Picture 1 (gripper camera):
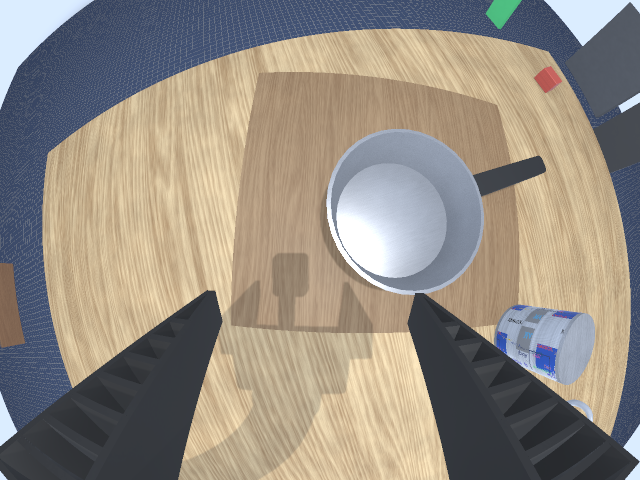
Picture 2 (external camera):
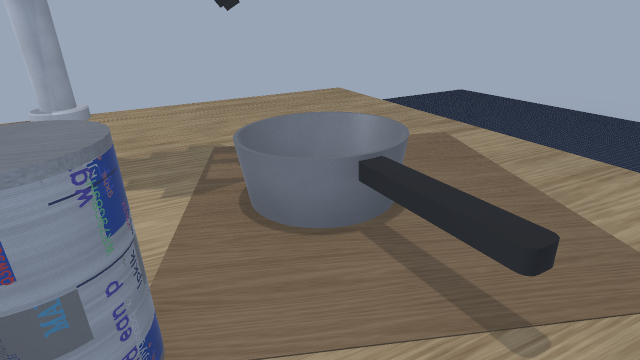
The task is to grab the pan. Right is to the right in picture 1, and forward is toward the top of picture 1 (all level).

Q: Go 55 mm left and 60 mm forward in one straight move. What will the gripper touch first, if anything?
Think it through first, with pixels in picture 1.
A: Path of the gripper's tip: [315, 311] to [192, 166]
Height above the table: 163 mm to 163 mm
Nothing is in the way.
Answer: Nothing
